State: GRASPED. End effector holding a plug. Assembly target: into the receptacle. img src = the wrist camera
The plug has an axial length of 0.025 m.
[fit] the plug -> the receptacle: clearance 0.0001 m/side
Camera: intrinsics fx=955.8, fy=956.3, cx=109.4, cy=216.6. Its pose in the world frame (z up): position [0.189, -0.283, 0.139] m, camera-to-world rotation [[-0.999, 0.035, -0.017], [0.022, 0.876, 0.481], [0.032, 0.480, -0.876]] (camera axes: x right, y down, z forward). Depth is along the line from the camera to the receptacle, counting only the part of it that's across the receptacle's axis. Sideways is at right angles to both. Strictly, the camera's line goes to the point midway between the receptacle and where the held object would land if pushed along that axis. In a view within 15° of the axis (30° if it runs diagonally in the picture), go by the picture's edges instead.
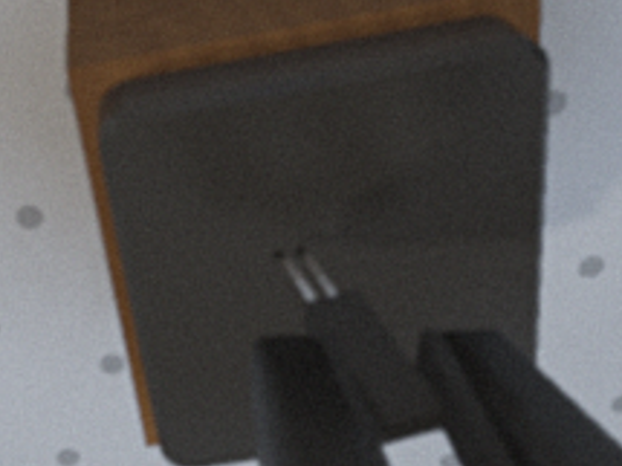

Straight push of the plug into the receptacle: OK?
No. Tilt the plug's back end 10° to the left and 18° nearer to the camera, pivoting on its leading end. Turn it 10° anticlockwise, as seen from its back end. Move the plug 0.6 mm to the left and 1.0 mm further from the camera. Then slide it straight in.

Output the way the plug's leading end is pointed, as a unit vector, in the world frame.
[0.27, -0.21, -0.94]

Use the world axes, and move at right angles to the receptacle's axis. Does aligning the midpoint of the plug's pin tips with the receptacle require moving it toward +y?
Yes

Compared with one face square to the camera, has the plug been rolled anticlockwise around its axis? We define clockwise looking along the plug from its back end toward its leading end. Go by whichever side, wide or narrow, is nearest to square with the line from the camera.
No

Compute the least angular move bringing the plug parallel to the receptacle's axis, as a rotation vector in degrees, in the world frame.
[12, 16, 0]
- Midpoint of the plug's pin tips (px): [298, 259]
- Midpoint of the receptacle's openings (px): [290, 253]
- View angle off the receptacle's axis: 33°
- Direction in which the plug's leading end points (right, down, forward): [-0.31, -0.63, 0.72]
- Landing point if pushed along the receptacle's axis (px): [292, 245]
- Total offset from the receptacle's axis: 1.1 mm
